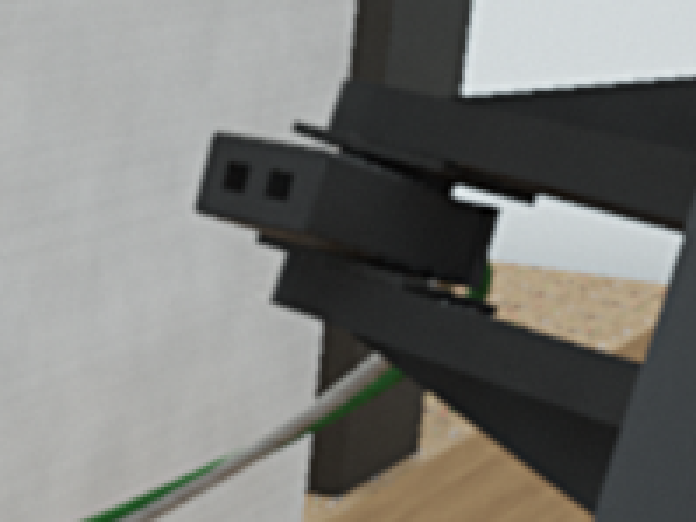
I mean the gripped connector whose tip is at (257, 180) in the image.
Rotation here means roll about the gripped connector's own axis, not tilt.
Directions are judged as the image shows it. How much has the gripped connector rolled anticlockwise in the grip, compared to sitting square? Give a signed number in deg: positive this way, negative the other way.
4.6
